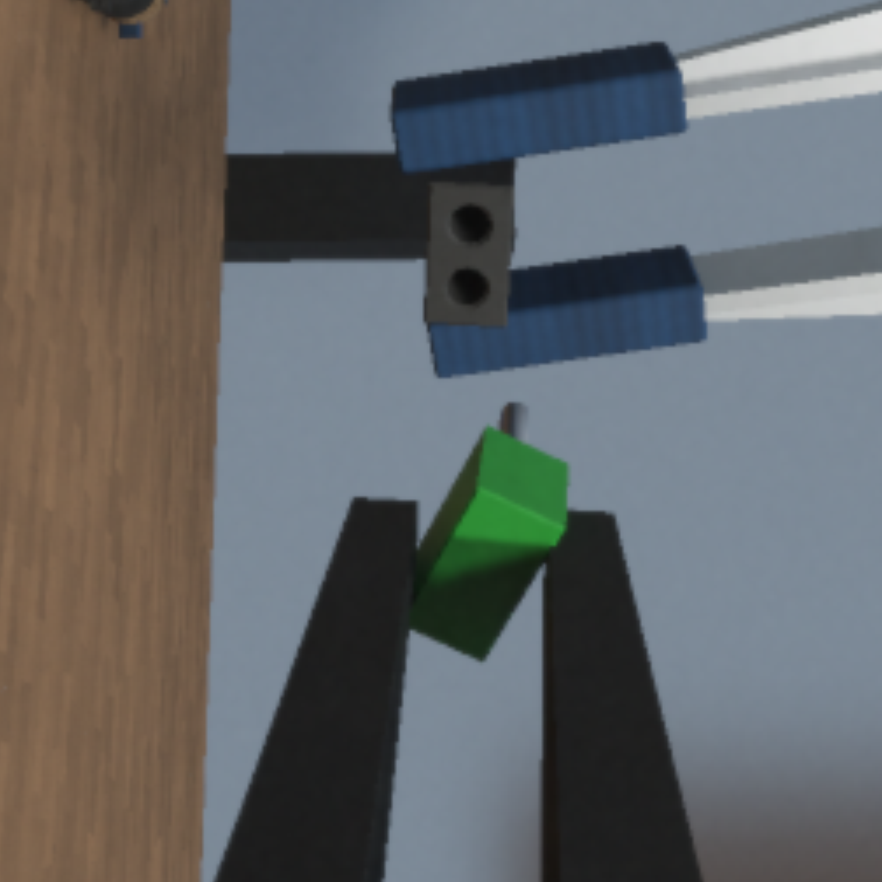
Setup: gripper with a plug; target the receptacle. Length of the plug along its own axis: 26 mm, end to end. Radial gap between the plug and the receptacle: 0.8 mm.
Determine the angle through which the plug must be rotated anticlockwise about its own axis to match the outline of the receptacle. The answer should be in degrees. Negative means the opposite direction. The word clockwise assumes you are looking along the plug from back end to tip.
23

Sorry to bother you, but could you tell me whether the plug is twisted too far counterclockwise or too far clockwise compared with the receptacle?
Clockwise

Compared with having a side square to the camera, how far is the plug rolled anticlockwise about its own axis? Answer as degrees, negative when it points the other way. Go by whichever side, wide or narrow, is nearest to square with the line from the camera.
-19

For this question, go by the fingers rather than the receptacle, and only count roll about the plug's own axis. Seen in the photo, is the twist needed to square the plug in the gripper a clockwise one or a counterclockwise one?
It's a counterclockwise twist.

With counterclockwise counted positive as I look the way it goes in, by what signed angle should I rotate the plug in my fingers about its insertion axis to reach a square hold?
23°

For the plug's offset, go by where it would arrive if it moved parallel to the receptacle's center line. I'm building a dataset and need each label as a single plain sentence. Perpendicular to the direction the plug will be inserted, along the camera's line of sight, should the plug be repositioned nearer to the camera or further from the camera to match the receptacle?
It should be repositioned nearer to the camera.

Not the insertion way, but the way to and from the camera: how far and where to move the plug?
13 mm closer to the camera

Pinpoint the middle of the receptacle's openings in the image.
x=468, y=257

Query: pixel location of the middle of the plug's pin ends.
x=498, y=444

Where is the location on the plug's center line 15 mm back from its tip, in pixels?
x=488, y=515

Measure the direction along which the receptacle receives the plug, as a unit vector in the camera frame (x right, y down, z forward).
[0.04, -0.39, 0.92]

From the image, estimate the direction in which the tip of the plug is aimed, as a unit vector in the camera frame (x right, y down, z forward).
[0.09, -0.38, 0.92]

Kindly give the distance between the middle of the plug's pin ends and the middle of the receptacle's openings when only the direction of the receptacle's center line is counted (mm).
22

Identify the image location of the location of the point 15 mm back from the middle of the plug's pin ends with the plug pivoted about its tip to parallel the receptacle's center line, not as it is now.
x=495, y=516

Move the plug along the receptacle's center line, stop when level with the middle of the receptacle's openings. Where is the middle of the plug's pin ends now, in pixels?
x=502, y=356

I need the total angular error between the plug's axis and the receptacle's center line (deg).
3
